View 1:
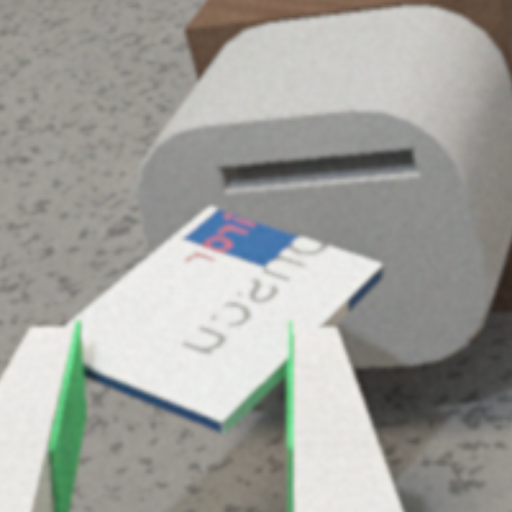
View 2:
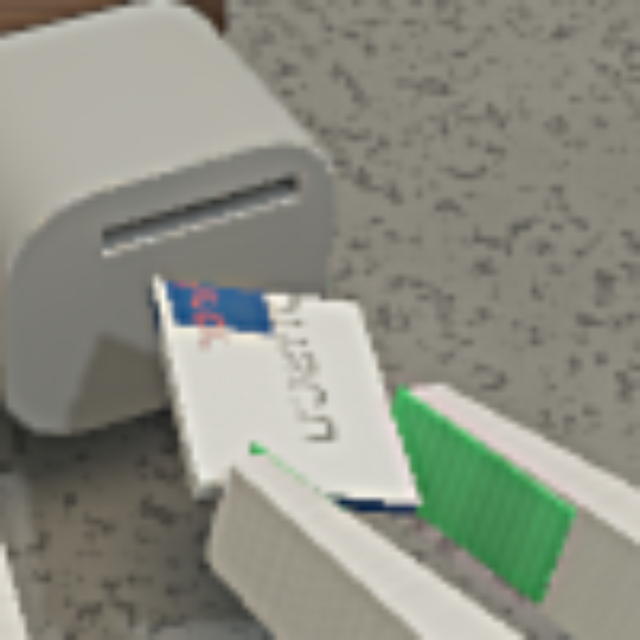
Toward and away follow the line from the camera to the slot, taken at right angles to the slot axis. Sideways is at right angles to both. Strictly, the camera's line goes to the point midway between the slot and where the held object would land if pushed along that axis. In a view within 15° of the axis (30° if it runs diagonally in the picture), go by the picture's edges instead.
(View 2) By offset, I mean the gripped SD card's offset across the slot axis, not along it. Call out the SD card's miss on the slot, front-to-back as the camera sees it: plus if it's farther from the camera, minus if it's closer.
+2.4 mm
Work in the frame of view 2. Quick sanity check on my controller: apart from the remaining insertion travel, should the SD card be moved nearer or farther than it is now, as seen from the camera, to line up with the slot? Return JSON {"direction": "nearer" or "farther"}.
{"direction": "nearer"}
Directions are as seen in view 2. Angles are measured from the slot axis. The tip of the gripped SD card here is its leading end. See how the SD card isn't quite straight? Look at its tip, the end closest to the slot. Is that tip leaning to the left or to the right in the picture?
Right
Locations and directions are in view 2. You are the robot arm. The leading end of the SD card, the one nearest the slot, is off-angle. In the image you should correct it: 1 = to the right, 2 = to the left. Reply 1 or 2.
2
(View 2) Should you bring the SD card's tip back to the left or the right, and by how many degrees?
The left, 15°
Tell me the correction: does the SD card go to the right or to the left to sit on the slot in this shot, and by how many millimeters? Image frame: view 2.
To the right, 1.4 millimeters
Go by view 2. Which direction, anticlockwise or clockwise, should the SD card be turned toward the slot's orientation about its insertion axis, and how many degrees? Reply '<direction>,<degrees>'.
anticlockwise,13
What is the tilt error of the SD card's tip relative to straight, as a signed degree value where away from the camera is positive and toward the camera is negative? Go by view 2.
+10°
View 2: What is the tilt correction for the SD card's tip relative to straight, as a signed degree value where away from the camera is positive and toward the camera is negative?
-10°
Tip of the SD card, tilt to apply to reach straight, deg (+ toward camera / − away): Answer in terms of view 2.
10°
